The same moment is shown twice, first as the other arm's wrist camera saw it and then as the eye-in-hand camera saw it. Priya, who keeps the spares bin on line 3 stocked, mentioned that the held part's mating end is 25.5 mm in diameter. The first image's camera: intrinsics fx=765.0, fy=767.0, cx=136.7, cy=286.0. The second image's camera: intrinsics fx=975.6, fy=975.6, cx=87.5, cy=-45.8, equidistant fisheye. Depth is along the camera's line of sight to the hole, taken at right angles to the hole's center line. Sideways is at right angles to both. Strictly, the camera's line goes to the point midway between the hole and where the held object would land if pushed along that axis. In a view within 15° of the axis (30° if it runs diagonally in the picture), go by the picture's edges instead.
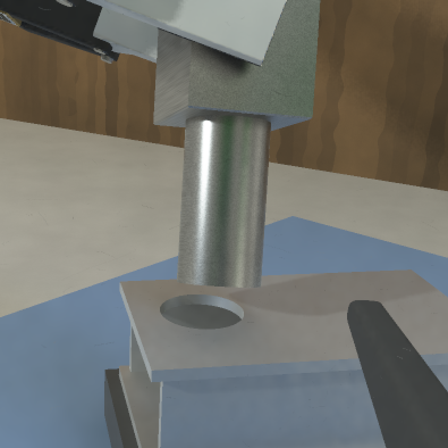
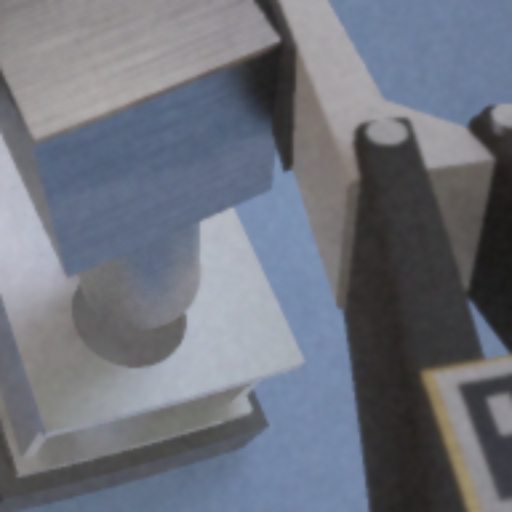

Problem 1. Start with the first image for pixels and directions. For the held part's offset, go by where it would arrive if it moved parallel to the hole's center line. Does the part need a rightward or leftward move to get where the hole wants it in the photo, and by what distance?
Leftward, 4.6 mm

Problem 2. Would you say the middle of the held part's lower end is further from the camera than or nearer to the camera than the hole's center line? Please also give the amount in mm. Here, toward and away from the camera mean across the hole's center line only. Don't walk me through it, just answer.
Nearer, 0.2 mm

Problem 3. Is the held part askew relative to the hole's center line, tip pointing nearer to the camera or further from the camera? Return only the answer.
Nearer
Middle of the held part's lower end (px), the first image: (218, 284)
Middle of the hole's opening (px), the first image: (201, 310)
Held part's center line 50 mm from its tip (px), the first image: (228, 117)
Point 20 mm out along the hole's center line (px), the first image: (205, 249)
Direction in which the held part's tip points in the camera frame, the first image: [-0.05, 1.00, 0.06]
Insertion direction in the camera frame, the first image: [-0.02, 0.92, 0.38]
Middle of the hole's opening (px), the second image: (129, 313)
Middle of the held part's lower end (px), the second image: (140, 275)
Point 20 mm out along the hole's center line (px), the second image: (156, 272)
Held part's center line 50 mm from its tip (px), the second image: (125, 147)
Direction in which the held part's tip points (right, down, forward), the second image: [0.10, 0.71, 0.70]
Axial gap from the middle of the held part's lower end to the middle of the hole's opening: 9.4 mm
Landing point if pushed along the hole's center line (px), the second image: (129, 294)
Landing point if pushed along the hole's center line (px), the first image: (216, 312)

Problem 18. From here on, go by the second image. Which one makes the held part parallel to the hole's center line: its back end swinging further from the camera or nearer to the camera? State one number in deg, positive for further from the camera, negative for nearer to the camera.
11

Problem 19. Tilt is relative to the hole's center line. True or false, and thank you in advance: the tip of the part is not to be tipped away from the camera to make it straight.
True
